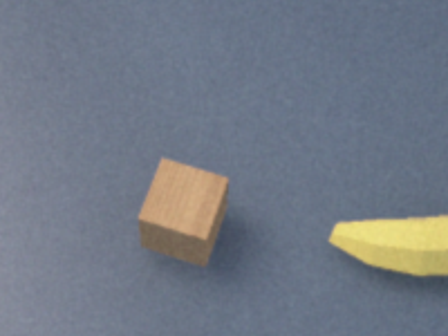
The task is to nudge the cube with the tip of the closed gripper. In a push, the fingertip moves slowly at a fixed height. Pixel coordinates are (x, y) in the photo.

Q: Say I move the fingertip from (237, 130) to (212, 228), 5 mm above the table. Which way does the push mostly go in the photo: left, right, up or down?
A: down

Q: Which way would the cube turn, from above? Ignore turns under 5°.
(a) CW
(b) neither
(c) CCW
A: a
